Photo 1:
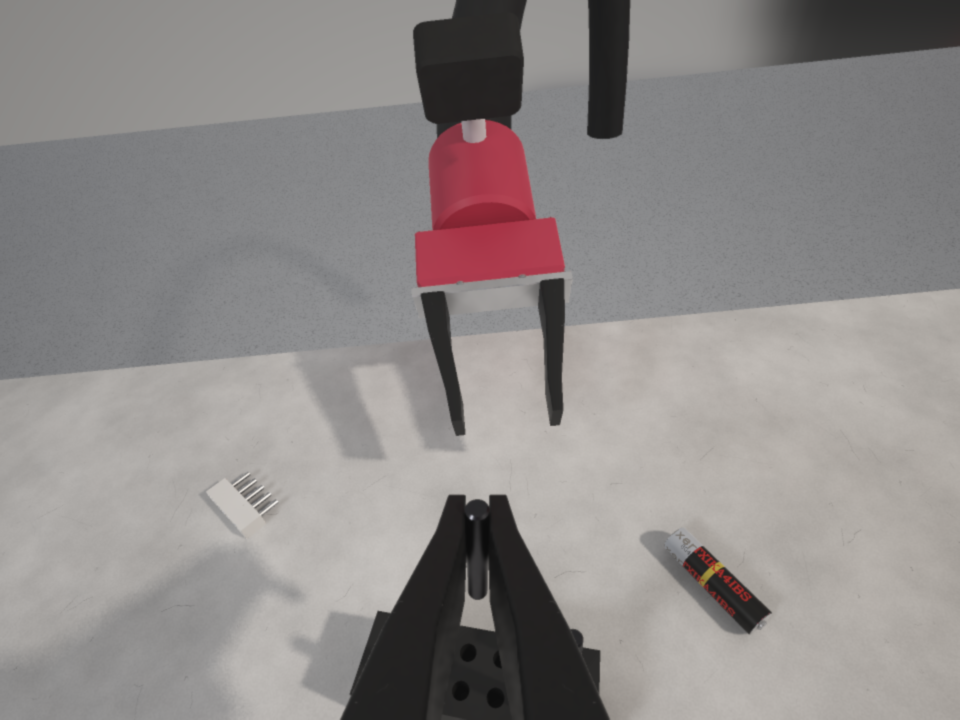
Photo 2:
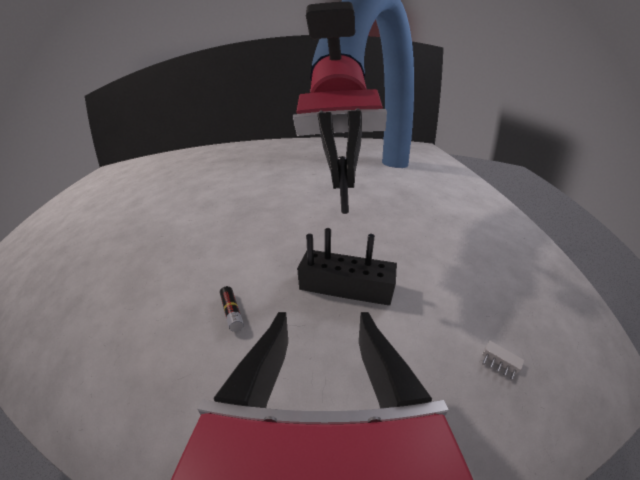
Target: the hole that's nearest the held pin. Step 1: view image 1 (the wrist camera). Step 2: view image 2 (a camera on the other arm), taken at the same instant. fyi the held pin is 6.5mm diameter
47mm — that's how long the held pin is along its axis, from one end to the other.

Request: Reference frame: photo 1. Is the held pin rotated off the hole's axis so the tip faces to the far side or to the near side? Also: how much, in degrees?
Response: Far side, 1 deg
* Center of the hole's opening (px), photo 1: [501, 658]
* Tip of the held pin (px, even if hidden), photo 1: [477, 590]
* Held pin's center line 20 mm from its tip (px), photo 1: [477, 560]
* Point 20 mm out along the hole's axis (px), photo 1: [498, 639]
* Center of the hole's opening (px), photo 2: [338, 268]
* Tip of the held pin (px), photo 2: [345, 212]
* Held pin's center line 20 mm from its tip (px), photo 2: [343, 190]
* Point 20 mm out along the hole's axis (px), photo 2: [338, 251]
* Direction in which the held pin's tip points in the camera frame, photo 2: [0.09, 0.81, 0.58]
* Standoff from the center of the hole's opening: 5.99 cm
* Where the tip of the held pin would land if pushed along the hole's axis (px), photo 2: [342, 268]
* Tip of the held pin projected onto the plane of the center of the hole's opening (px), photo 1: [490, 659]

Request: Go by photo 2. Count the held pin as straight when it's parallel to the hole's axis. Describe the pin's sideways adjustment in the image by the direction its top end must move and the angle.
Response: Right, 5°
